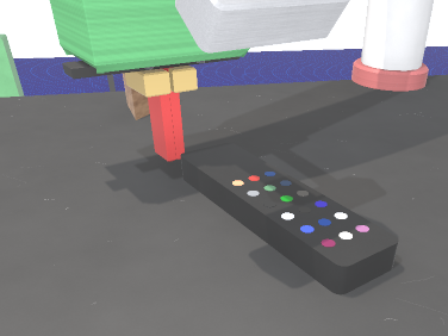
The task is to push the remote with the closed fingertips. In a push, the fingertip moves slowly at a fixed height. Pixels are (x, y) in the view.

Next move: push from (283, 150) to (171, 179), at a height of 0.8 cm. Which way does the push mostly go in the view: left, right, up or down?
left

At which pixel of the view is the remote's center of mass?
(273, 203)

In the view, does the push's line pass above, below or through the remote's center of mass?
Above it

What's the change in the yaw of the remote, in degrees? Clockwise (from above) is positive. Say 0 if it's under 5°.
-35
